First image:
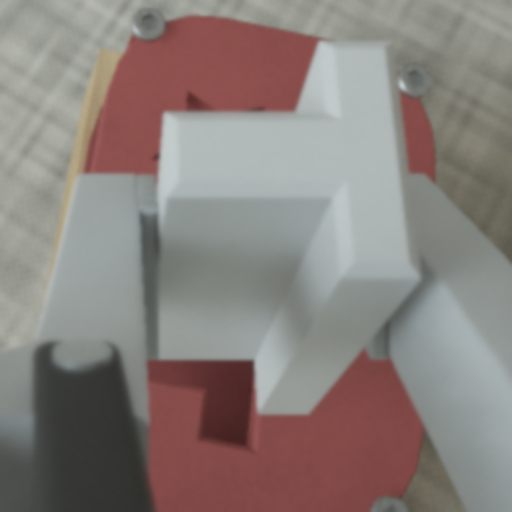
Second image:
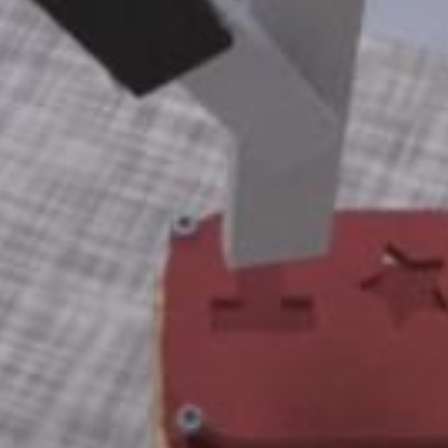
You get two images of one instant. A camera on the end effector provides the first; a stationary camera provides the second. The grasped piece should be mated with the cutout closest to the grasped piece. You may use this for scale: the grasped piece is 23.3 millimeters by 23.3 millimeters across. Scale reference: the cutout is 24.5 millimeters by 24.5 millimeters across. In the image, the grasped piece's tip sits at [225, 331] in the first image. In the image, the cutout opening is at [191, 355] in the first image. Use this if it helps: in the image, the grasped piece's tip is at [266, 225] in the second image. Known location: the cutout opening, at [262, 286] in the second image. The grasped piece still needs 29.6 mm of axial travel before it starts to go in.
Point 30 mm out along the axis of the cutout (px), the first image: [225, 324]
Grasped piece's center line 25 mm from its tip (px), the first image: [237, 295]
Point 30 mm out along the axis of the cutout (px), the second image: [270, 224]
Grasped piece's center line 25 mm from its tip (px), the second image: [273, 155]
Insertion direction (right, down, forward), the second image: [-0.05, 0.51, 0.86]
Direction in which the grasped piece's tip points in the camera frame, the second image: [-0.05, 0.62, 0.79]
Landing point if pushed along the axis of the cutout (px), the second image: [258, 286]
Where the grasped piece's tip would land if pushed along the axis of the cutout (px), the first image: [191, 361]
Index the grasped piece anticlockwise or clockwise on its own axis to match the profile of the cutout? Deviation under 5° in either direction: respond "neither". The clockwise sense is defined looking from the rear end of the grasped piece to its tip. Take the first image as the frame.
Clockwise
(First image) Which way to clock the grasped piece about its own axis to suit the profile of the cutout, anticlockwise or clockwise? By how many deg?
10° clockwise
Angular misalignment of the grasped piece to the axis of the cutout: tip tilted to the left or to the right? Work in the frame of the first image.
Right
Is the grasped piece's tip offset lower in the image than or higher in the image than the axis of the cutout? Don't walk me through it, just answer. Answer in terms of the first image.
Lower
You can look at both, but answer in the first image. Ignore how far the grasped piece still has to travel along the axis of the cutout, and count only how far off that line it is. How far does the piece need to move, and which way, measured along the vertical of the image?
1.0 mm toward the top
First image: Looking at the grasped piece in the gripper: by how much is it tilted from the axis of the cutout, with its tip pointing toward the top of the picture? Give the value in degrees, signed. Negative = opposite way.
-1
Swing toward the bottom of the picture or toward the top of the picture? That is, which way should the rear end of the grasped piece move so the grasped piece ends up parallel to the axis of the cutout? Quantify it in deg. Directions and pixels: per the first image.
1° down
